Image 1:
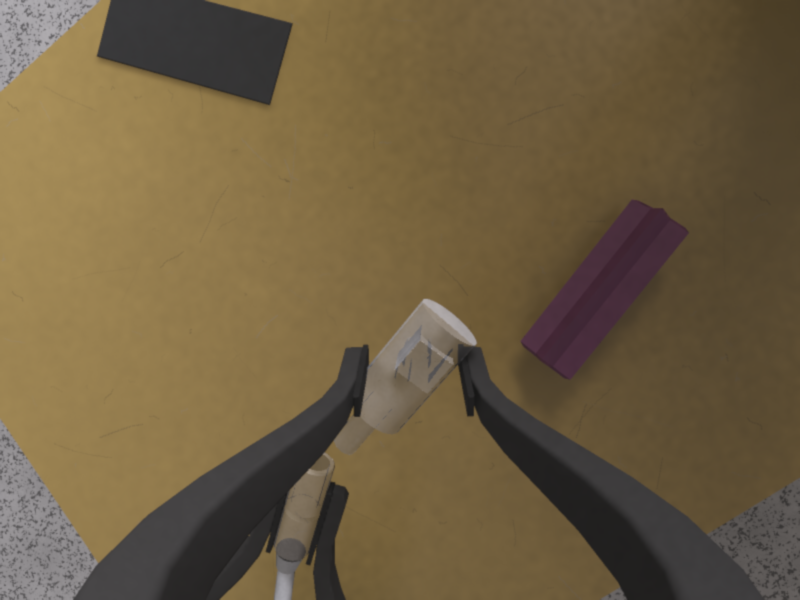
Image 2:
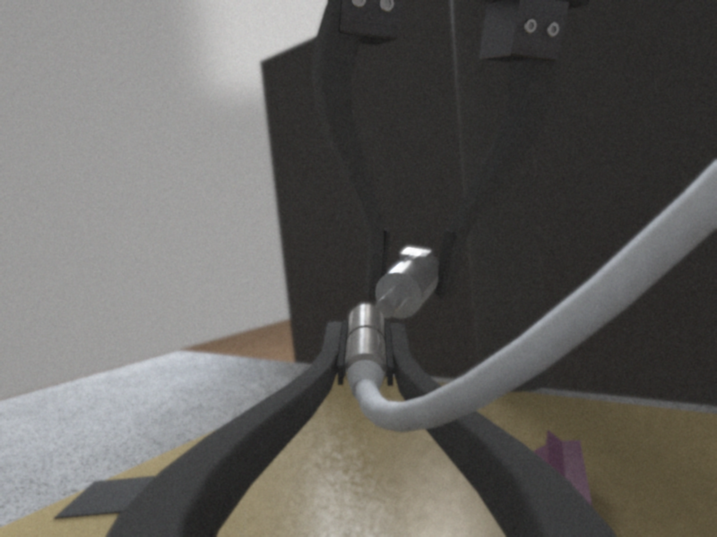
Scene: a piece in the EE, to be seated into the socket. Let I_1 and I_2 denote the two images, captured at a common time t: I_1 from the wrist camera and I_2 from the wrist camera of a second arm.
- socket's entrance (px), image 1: x=316, y=461
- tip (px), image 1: x=343, y=445
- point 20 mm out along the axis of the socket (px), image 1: x=334, y=397
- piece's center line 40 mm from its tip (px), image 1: x=440, y=332
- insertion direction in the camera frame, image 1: [-0.28, 0.90, 0.33]
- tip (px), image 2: x=385, y=308
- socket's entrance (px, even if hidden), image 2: x=366, y=319
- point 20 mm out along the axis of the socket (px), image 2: x=366, y=294
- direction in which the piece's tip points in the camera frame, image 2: [-0.38, 0.26, -0.89]
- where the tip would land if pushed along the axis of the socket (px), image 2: x=385, y=319
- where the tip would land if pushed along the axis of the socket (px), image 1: x=336, y=468

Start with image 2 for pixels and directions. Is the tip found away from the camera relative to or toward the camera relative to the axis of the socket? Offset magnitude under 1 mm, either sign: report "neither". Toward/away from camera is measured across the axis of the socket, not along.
neither

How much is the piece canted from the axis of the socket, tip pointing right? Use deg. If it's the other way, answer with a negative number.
-21

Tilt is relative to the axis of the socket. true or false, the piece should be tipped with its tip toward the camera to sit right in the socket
false

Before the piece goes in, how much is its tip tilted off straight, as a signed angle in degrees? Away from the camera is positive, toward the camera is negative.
-3°

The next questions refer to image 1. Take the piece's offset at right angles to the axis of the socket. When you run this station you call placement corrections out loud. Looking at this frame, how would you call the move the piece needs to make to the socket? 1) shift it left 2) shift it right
1

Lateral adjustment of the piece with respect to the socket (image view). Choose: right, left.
Left
